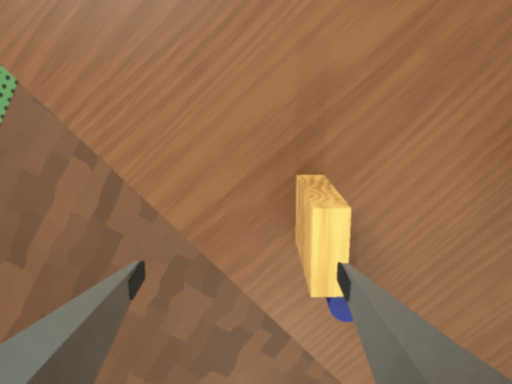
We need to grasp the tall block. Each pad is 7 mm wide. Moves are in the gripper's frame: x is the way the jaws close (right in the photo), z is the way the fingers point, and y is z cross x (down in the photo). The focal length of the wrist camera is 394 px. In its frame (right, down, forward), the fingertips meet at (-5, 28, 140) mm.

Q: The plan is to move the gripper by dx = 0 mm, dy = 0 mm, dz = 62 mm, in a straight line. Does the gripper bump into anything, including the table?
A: Yes.

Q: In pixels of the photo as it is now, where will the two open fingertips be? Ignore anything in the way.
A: (177, 215) and (312, 216)

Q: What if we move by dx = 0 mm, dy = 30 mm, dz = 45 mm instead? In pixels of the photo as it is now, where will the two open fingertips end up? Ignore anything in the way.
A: (173, 284) and (314, 285)

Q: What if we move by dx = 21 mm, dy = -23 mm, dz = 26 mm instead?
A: (211, 189) and (379, 191)

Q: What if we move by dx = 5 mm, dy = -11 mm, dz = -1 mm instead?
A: (158, 241) and (354, 242)

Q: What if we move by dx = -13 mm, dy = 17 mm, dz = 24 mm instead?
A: (131, 279) and (291, 280)

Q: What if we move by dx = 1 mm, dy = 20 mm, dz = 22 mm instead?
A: (165, 289) and (325, 290)

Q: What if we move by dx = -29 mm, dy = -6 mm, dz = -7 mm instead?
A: (50, 259) and (254, 261)
